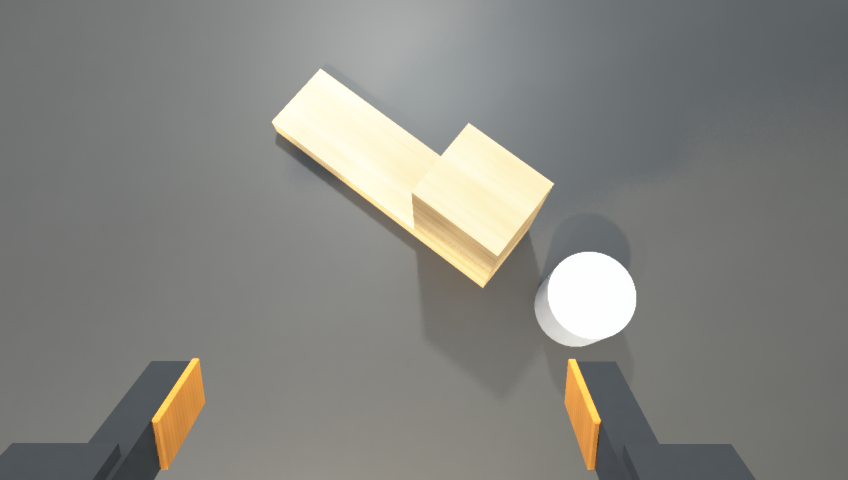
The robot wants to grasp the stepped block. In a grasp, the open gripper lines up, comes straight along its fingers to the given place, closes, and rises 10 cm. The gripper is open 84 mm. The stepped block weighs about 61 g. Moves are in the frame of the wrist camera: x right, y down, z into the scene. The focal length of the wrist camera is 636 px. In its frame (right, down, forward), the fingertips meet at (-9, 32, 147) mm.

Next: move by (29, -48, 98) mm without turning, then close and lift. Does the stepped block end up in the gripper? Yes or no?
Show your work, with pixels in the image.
Open fingertips: (366, 200) and (584, 200)
Their height above the table: 38 mm
Way in: clear.
The fingers overlap it by 30 mm from their tips.
Width at the pads: 49 mm
Once gripped, the pads press on it head-on.
Weight: about 61 g
Center of mass: (444, 194)
The pads can hold that.
Answer: Yes
